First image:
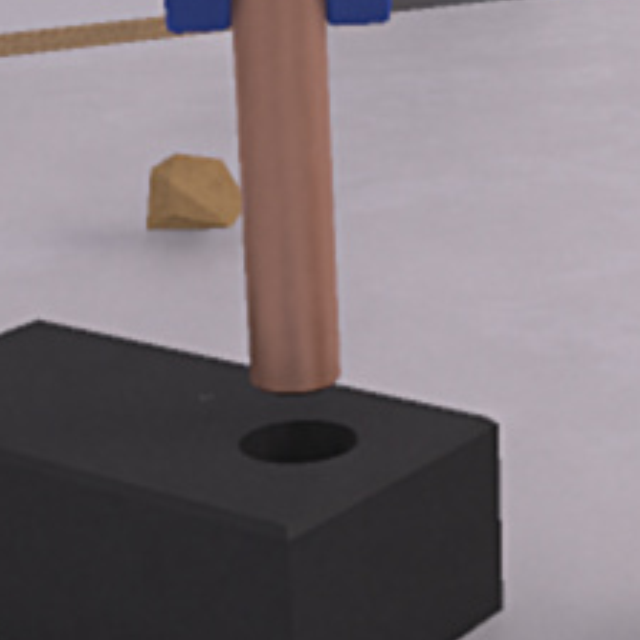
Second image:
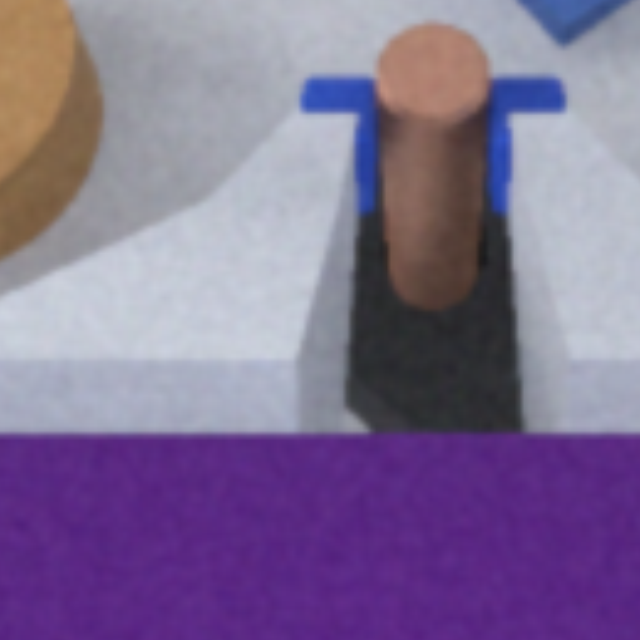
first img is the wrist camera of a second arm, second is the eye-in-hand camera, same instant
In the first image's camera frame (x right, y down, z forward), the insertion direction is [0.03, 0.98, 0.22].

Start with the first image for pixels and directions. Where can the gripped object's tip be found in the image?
[295, 382]
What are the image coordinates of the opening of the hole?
[298, 441]
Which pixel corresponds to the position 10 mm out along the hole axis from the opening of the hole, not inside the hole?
[294, 357]
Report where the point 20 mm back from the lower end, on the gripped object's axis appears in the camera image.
[288, 214]
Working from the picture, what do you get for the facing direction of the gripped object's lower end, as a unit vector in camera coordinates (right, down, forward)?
[0.03, 0.98, 0.22]
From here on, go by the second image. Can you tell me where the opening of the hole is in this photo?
[434, 245]
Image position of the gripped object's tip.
[433, 270]
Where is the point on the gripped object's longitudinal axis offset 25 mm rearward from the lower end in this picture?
[433, 194]
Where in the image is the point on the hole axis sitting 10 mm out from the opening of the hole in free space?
[434, 217]
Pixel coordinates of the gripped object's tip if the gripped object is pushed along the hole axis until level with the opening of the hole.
[433, 284]
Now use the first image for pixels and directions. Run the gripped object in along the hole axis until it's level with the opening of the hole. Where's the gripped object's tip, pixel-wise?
[298, 425]
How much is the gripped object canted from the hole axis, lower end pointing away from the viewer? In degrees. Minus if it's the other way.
0
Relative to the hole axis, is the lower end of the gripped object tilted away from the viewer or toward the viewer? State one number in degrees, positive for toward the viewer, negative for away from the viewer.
0
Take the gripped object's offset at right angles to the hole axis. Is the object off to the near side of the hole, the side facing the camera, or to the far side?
far
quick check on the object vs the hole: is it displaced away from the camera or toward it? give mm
away from the camera, 5.0 mm
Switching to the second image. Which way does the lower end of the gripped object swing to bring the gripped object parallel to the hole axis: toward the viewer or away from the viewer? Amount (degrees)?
0°
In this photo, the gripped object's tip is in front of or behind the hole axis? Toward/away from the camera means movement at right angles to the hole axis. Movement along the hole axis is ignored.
in front
